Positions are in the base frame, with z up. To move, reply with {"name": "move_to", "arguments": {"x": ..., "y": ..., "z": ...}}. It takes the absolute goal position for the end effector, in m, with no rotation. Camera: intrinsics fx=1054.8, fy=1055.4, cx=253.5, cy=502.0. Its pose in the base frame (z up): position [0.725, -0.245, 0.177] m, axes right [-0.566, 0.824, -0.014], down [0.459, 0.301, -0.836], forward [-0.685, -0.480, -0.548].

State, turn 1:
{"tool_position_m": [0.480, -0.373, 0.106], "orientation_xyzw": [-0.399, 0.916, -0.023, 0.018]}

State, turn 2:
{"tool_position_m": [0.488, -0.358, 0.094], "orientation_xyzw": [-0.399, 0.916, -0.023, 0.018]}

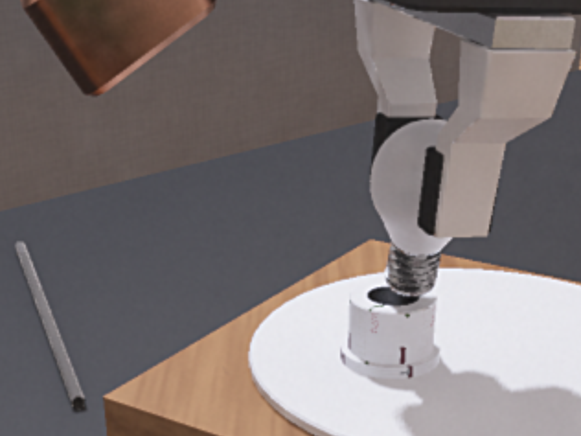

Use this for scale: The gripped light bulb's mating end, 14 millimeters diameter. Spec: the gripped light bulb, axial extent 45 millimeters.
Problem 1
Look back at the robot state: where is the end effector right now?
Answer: [0.488, -0.358, 0.094]
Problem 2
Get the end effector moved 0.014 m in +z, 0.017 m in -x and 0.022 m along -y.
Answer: {"name": "move_to", "arguments": {"x": 0.471, "y": -0.380, "z": 0.108}}
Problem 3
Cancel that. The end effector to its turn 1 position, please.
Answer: {"name": "move_to", "arguments": {"x": 0.480, "y": -0.373, "z": 0.106}}
